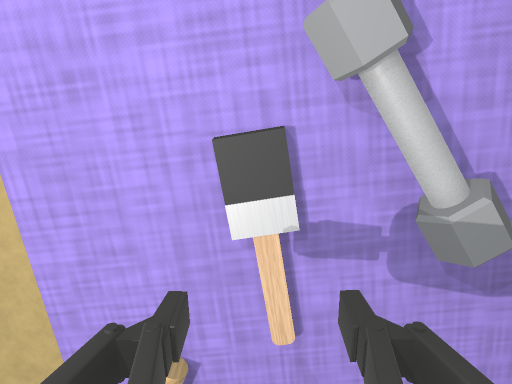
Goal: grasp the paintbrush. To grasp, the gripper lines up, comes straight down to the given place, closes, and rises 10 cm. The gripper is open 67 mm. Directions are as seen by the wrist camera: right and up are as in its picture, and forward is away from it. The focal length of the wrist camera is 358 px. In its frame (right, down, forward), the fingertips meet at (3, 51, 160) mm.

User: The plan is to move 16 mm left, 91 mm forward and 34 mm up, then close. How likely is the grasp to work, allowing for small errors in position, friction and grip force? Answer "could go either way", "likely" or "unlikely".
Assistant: unlikely

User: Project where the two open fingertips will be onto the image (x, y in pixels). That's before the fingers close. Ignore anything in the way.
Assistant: (190, 216) and (285, 215)

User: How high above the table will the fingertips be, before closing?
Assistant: 6 mm
